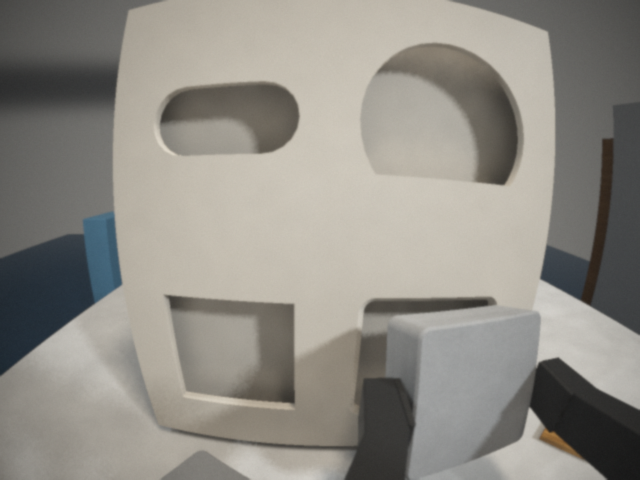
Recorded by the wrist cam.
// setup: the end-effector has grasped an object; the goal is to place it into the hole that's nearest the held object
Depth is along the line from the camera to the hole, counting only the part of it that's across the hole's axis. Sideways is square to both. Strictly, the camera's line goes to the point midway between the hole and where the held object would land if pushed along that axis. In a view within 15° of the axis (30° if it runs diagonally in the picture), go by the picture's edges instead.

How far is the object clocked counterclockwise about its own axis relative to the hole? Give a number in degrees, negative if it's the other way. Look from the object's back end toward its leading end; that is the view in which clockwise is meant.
0
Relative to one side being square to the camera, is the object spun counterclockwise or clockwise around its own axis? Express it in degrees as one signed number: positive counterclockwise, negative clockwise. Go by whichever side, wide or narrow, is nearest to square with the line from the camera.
33
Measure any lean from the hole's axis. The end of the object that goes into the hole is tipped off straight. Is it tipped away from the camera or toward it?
away
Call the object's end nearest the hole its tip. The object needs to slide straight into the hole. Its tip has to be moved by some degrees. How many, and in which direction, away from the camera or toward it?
8 degrees, toward the camera.
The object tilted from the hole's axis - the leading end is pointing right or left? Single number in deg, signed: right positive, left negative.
-18
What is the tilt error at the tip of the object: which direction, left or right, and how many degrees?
Left, 18°
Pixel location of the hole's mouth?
(423, 362)
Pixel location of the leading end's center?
(446, 377)
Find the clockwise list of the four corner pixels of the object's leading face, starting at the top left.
(388, 318), (500, 306), (487, 418), (381, 447)
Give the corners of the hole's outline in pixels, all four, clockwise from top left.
(365, 303), (494, 300), (465, 403), (353, 412)
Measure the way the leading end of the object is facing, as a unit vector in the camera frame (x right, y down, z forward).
[-0.20, 0.07, 0.98]
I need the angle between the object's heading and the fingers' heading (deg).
20°
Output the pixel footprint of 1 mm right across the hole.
2.6
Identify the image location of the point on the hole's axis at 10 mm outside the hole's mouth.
(431, 377)
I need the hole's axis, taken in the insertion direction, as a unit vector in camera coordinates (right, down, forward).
[0.00, -0.21, 0.98]
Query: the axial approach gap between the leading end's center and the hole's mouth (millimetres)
11.2 mm
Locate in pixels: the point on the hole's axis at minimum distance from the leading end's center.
(432, 379)
